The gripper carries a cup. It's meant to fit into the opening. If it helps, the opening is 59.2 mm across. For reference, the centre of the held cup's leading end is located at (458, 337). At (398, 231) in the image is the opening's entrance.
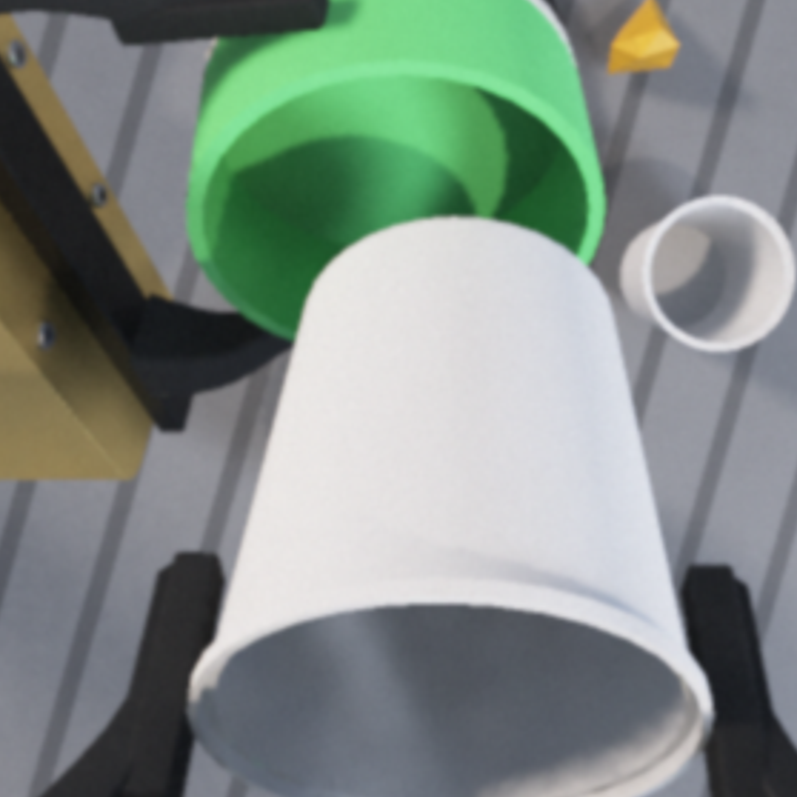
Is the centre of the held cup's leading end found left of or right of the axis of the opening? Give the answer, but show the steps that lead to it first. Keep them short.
Leading end at (458, 337), opening at (398, 231)
Gap along the axis ≈ 14.1 mm
Pushed straight in, it lands at (452, 269)
Its miss has a component of 50.8 px right
Scale that way ≈ 6.35 px/mm
Offset = 50.8 / 6.35 = 8.0 mm
So: Right
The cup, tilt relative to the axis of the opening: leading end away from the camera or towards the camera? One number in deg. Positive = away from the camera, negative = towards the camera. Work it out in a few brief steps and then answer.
If it were straight, the cup would be seen about 51° from end-on
It's seen about 46° from end-on
Its back end leans 51 - 46 = 5° towards the camera, so its leading end points away from the camera
So: 5
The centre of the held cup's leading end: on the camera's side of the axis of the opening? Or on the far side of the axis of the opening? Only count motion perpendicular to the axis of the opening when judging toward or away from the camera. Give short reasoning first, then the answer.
Leading end at (458, 337), opening at (398, 231)
Gap along the axis ≈ 14.1 mm
Pushed straight in, it lands at (452, 269)
Its miss has a component of 41.8 px away from the camera
Scale that way ≈ 4.38 px/mm
Offset = 41.8 / 4.38 = 9.5 mm
So: Far side
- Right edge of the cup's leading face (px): (612, 335)
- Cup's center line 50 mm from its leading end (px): (451, 636)
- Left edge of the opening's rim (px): (206, 244)
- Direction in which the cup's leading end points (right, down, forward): [0.02, -0.70, 0.71]
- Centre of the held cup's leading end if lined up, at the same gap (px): (401, 300)
